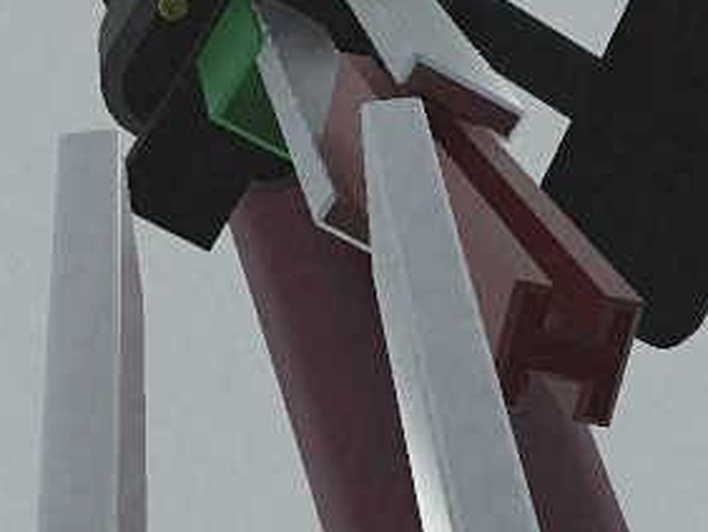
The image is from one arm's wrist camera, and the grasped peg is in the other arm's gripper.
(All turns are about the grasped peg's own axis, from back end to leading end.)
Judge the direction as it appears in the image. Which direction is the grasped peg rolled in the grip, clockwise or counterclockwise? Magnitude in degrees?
17 degrees counterclockwise
